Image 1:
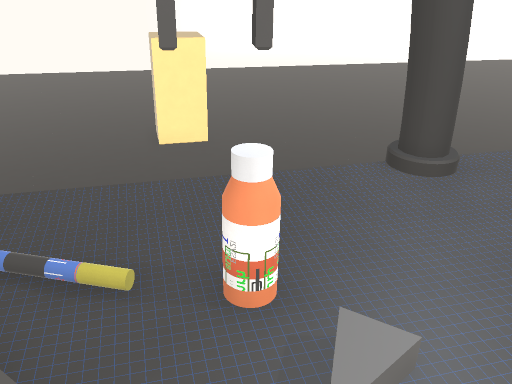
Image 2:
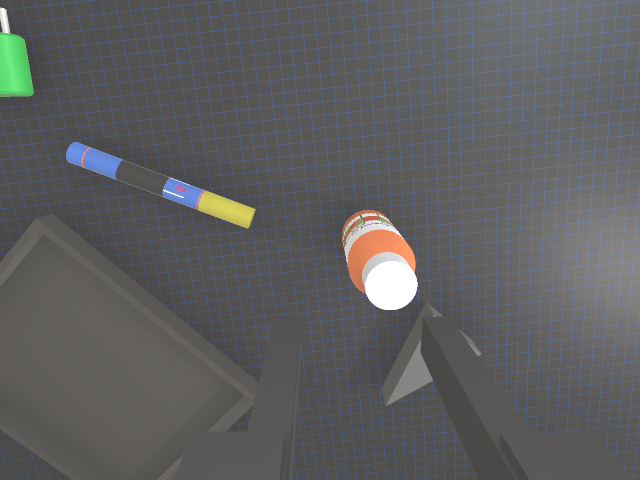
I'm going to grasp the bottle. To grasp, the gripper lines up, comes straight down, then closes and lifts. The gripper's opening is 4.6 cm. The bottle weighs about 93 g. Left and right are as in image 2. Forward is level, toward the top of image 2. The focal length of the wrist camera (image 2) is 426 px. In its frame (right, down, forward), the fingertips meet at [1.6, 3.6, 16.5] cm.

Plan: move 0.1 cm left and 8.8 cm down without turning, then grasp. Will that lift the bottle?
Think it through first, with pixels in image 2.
Open fingertips: [305, 264] and [383, 264]
Their height above the table: 9.1 cm
Way in: a finger hits the bottle at [404, 287].
Answer: No

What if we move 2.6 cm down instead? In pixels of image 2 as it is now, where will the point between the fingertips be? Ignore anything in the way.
[355, 305]

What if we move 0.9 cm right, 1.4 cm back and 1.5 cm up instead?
[388, 384]

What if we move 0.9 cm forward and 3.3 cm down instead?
[354, 281]

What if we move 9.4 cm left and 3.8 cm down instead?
[156, 295]
